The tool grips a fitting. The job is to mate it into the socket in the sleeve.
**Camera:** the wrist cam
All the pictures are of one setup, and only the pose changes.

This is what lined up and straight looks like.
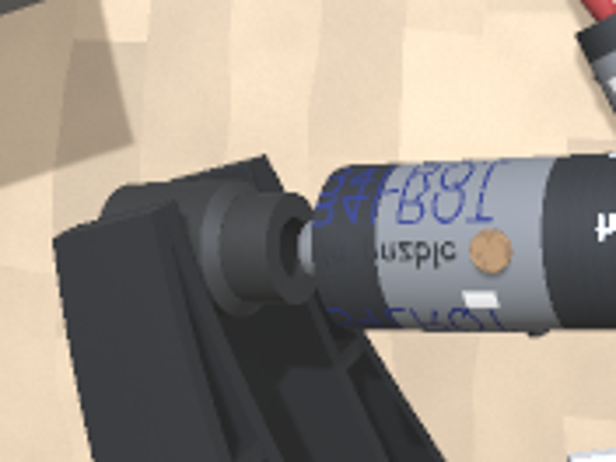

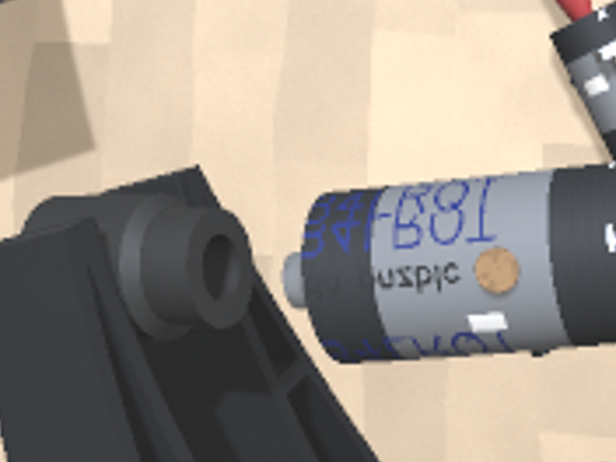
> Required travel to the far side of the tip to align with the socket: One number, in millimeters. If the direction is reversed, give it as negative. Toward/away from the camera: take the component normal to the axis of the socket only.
-4.8
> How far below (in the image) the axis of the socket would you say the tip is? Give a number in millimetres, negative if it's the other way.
1.2

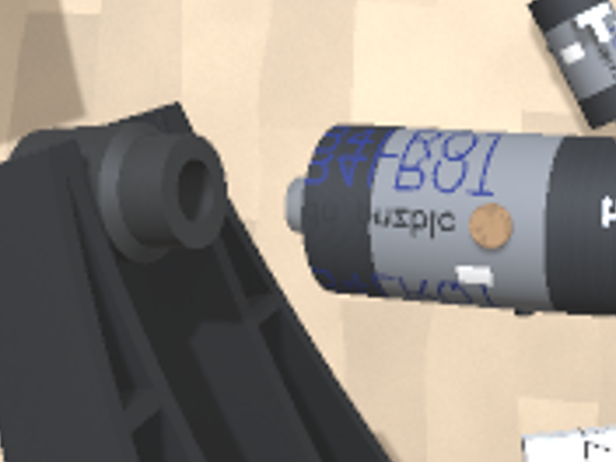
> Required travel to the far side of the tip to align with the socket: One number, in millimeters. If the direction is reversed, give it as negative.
-3.6
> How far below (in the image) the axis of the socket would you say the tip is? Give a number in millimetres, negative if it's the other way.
1.7

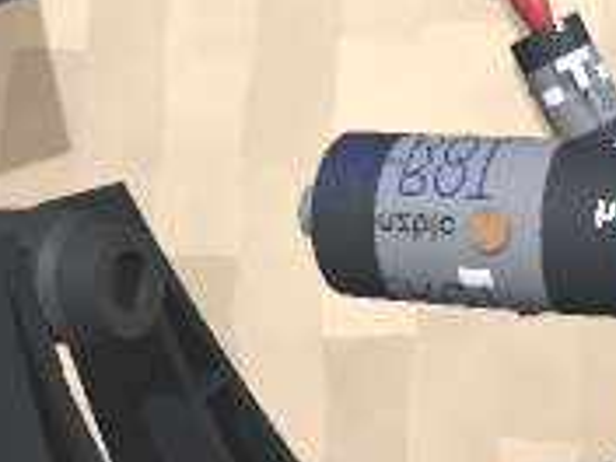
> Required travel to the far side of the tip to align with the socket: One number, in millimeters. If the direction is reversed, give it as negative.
-9.3
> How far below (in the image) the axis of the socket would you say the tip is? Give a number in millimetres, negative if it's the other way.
-7.6
